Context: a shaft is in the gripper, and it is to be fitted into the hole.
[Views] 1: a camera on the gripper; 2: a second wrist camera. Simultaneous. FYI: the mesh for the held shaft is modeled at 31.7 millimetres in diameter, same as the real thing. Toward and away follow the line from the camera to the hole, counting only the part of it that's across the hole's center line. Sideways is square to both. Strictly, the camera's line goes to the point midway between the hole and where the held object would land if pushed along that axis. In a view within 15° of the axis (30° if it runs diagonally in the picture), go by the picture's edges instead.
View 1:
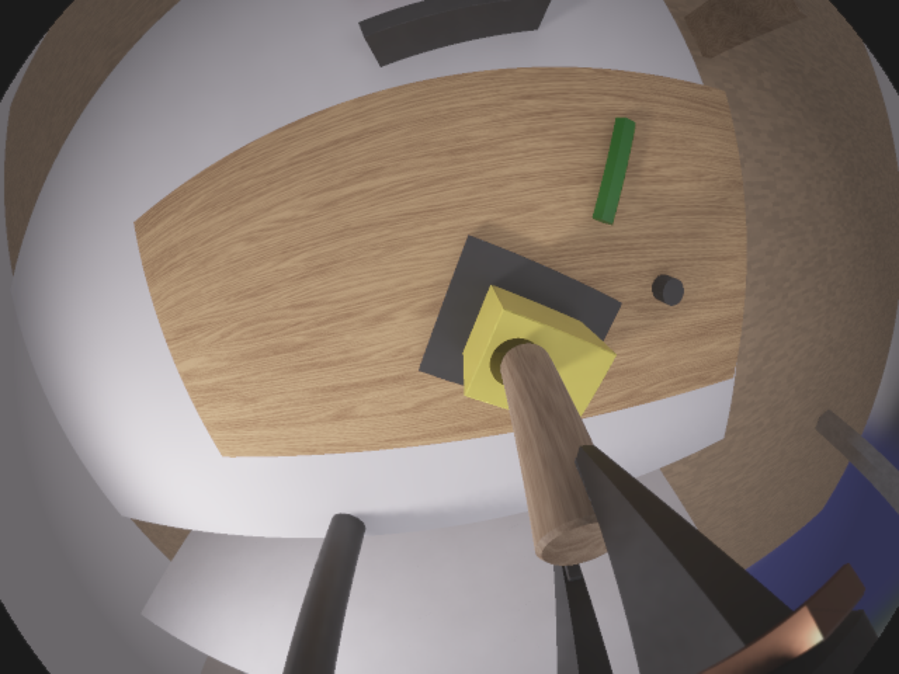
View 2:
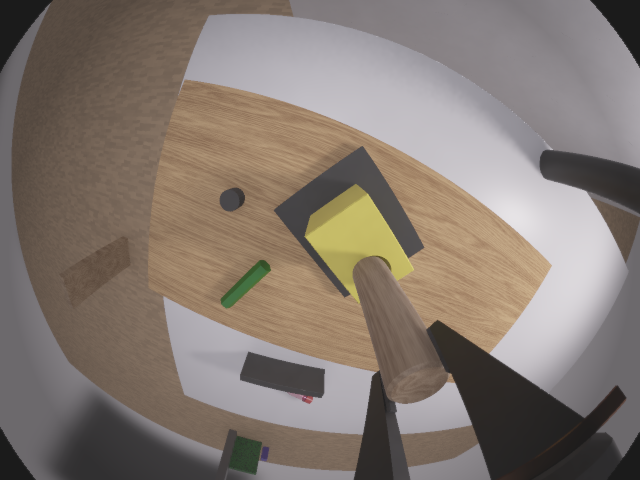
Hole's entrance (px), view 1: (516, 363)
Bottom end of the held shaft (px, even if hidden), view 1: (525, 365)
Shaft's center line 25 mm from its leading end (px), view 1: (533, 387)
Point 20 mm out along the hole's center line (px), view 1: (522, 378)
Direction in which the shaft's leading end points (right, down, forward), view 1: [0.03, -0.43, 0.90]
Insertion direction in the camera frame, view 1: [0.02, -0.38, 0.92]
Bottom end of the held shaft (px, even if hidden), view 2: (369, 272)
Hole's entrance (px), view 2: (373, 272)
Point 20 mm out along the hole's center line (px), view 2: (377, 283)
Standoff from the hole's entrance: 4 mm
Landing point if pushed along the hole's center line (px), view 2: (368, 270)
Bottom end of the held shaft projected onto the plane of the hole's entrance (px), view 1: (524, 363)
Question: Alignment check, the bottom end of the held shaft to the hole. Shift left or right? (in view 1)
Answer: Left
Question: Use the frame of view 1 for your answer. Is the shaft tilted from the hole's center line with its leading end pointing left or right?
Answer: Right
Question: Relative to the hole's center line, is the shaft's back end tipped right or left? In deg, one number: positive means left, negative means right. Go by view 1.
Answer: 2
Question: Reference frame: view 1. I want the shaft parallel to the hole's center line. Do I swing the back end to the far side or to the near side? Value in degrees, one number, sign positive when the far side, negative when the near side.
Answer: -3
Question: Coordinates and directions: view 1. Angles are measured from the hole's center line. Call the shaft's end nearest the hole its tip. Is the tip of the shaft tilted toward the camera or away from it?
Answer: toward
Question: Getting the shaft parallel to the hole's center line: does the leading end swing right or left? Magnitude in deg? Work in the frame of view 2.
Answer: Right, 3 deg
